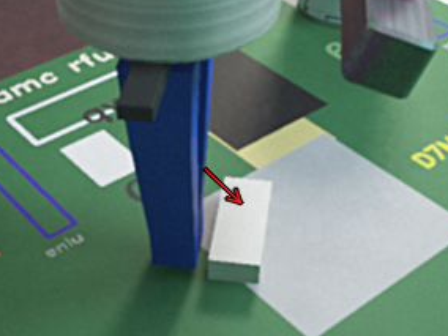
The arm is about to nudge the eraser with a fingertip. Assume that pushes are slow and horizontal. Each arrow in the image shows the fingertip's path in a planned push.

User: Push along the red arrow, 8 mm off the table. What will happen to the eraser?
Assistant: It slides, and turns clockwise by about 35° (seen from above).
